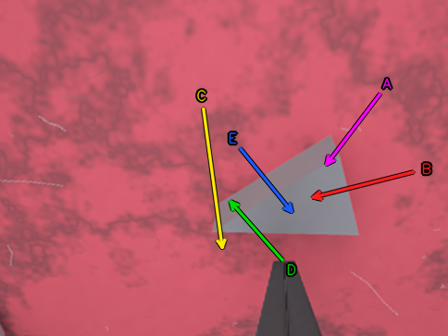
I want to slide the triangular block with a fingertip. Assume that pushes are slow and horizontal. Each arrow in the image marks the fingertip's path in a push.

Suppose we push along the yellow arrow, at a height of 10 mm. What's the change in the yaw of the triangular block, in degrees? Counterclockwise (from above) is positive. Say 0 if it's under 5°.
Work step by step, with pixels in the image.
The push goes from (203, 108) to (222, 247).
In the image, it goes mostly down.
The center of mass is at (300, 195).
The push's line passes left of the center of mass.
Pushing down, left of the center of mass, turns it counterclockwise.
Answer: 24
